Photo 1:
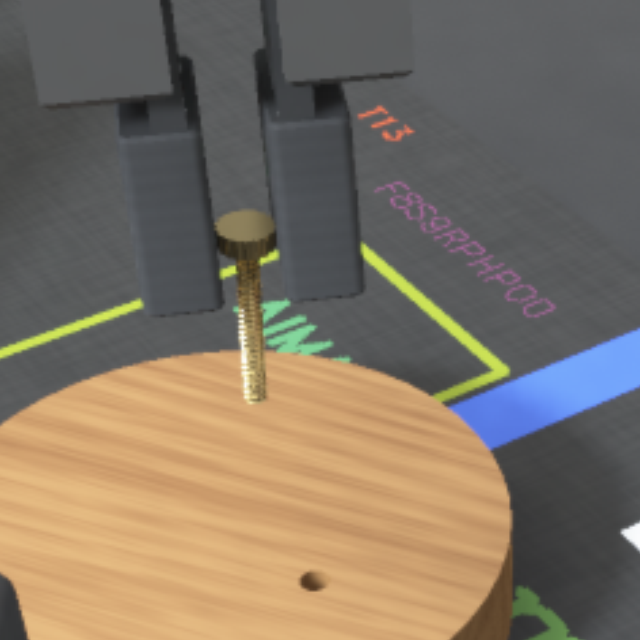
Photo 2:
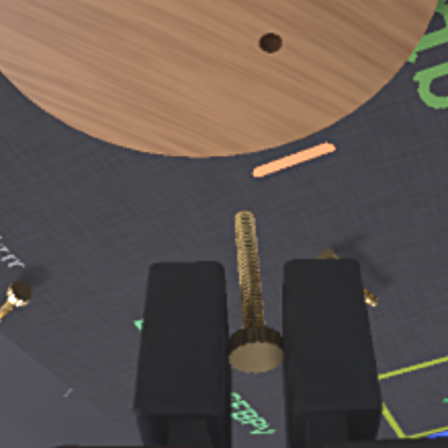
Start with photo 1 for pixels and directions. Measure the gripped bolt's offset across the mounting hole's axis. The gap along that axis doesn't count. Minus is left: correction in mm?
5.1 mm

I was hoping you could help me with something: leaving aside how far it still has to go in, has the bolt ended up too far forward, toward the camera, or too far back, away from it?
forward

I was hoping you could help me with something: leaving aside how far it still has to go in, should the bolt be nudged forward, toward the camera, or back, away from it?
back

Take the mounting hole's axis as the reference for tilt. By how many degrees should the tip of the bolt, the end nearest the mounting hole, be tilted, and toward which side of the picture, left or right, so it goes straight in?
3° to the right
